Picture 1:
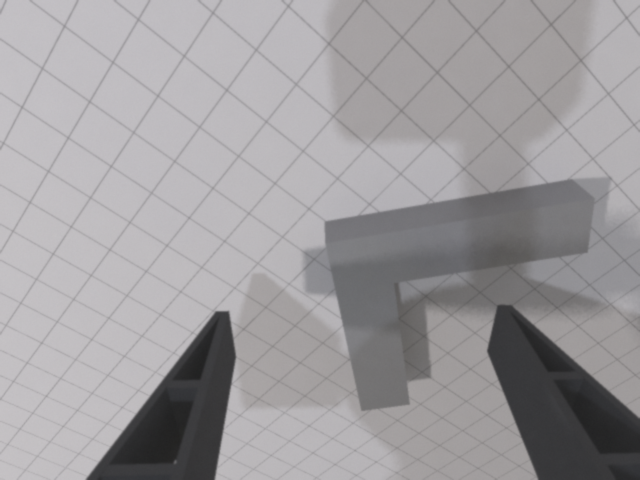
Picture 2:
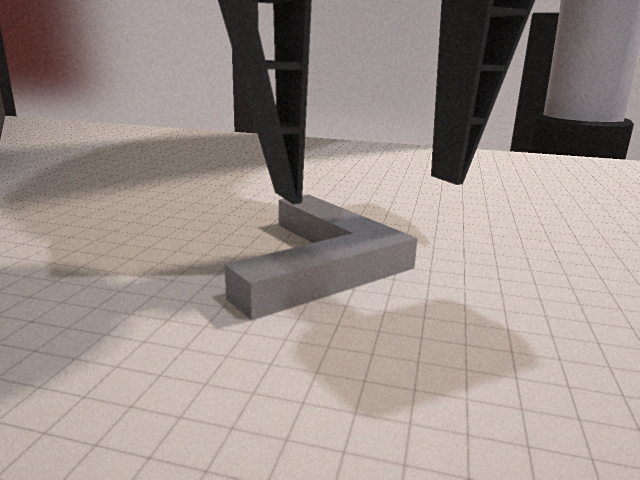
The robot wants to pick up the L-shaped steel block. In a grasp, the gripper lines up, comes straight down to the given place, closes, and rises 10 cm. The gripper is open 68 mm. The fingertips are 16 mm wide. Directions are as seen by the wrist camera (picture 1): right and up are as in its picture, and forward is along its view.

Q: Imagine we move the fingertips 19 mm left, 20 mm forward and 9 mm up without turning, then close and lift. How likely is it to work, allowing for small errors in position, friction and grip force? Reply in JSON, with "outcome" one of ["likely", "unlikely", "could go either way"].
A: {"outcome": "unlikely"}

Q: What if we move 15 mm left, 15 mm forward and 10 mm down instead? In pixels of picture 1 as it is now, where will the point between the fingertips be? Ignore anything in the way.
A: (307, 354)

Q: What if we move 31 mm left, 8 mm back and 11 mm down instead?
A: (240, 383)
